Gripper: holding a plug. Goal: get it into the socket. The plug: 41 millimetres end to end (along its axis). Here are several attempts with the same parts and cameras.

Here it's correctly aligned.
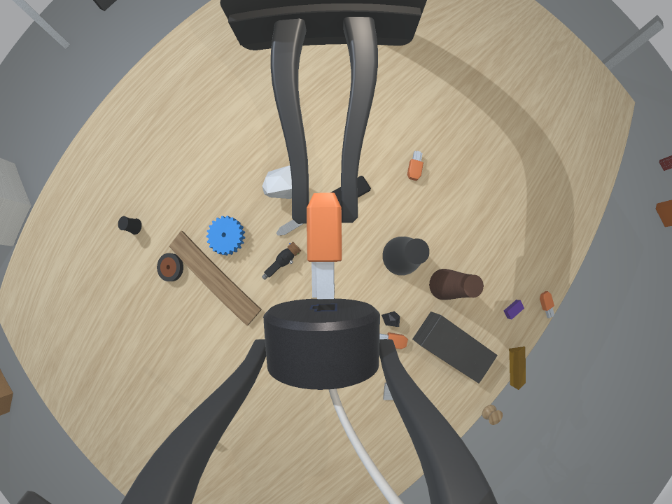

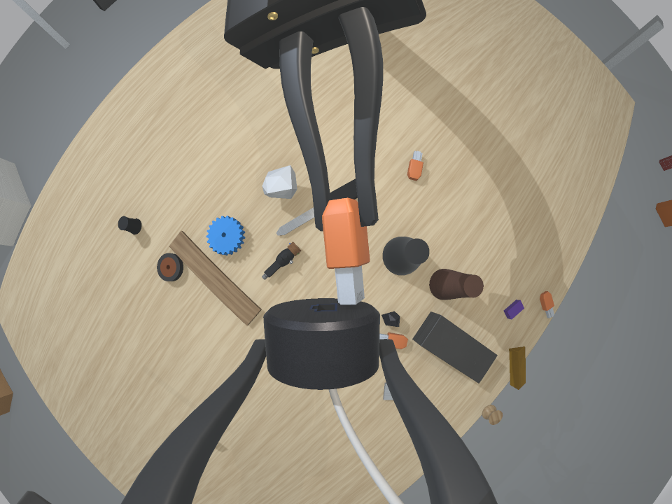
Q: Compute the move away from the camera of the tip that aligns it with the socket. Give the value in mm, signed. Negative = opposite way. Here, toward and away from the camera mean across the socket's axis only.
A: 0.5

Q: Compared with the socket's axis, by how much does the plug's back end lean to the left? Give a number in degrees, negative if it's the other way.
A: 4.8

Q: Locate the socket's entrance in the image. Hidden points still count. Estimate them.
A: [326, 307]

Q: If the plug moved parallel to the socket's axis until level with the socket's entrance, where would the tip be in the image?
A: [352, 307]

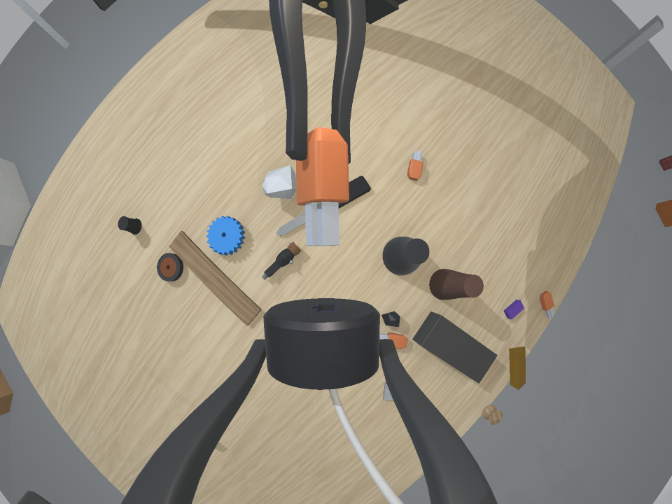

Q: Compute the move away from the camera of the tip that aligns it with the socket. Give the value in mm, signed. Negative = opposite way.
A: 13.5

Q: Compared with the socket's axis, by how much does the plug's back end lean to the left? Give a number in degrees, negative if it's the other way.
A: 0.6

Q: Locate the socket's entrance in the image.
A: [326, 307]

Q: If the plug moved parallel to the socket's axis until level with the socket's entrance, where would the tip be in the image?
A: [324, 315]

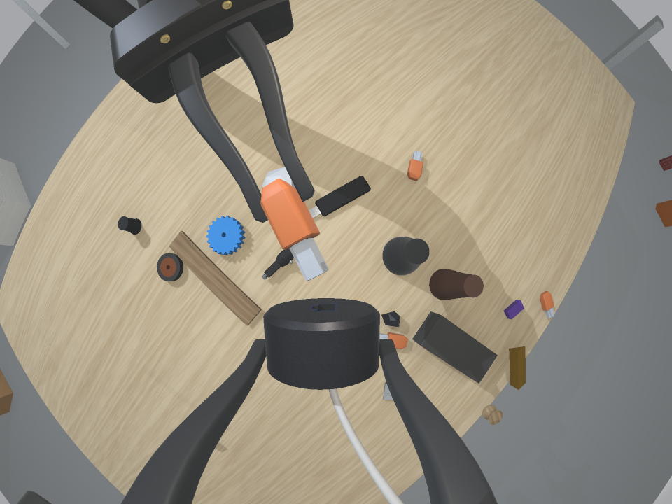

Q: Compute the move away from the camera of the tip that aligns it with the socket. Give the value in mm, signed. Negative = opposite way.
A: 0.7

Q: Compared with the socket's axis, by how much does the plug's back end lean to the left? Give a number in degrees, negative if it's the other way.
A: 25.8

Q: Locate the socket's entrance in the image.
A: [326, 307]

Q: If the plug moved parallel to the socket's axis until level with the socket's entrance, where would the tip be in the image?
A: [320, 307]

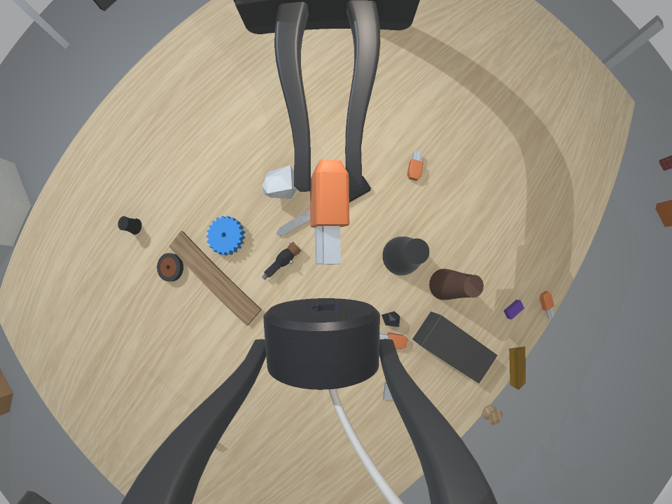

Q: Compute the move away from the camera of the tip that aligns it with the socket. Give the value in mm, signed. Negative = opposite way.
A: -1.0

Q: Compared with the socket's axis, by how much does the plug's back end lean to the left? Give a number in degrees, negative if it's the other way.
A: 0.0

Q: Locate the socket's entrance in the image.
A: [326, 307]

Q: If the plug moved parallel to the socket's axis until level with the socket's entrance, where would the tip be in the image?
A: [330, 306]

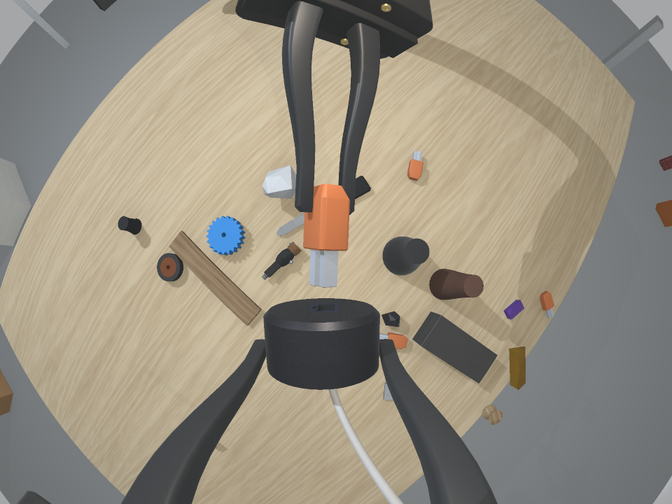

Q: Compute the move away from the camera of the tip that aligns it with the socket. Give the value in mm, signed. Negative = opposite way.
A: -4.1

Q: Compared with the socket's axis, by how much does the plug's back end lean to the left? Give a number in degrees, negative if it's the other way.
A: -3.1

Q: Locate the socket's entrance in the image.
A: [326, 307]

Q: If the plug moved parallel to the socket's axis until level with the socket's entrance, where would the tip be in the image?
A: [323, 305]

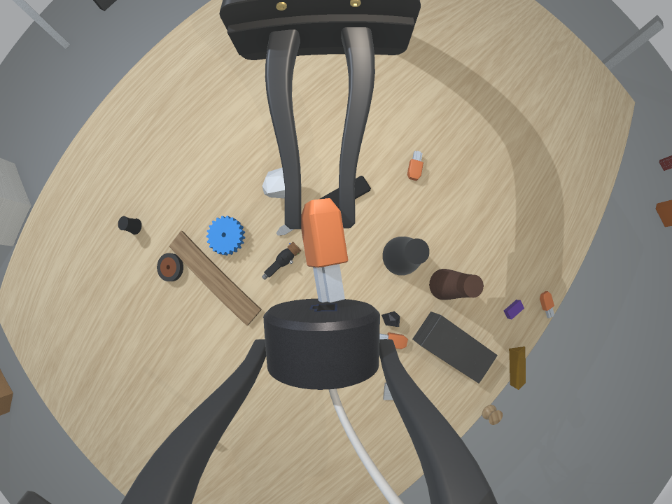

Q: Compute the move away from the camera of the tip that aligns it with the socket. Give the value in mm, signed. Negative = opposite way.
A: -3.0

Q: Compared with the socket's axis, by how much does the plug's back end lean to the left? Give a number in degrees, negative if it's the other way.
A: 8.1

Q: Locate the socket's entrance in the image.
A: [326, 307]

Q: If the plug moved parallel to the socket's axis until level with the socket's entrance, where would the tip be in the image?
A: [332, 305]

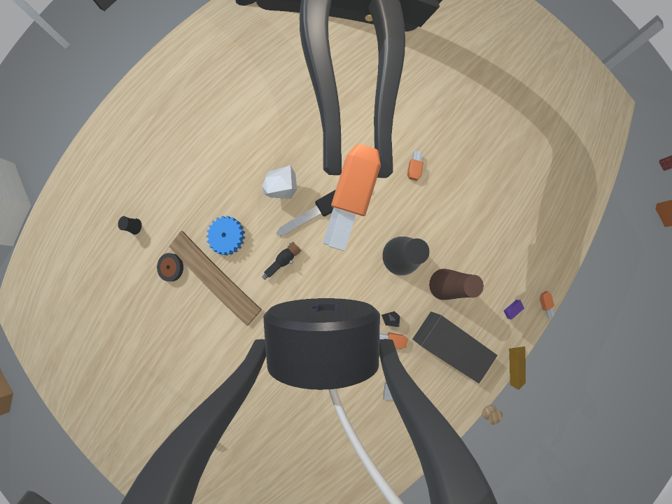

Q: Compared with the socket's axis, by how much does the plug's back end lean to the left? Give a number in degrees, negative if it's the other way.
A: -17.5

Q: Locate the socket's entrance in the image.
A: [326, 307]

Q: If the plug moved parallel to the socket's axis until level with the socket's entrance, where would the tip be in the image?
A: [336, 307]
